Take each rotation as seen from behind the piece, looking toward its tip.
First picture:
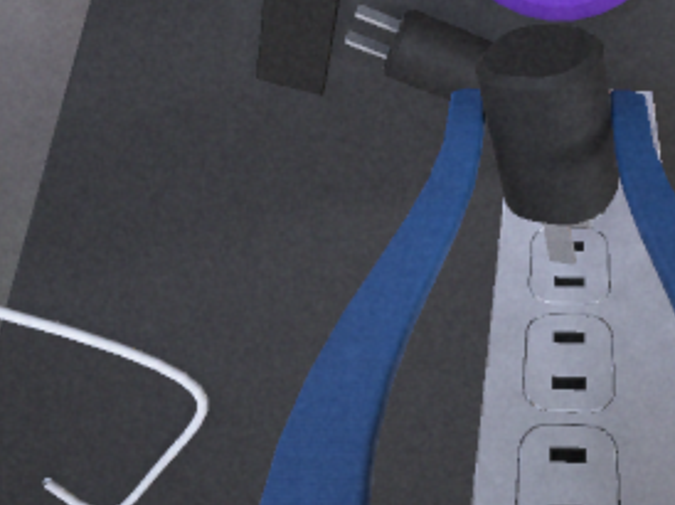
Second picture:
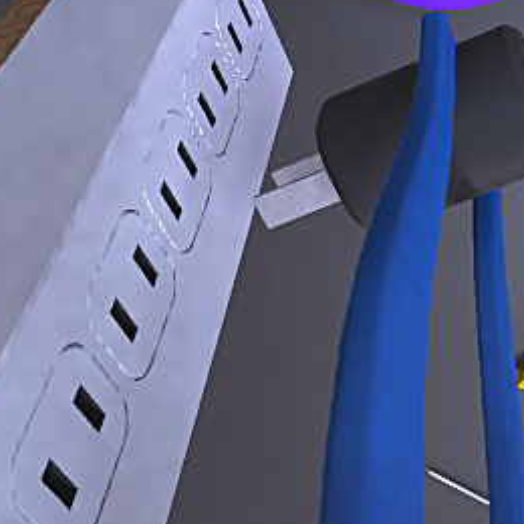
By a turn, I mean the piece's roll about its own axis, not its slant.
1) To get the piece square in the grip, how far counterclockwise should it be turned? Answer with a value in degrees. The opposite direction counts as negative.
21
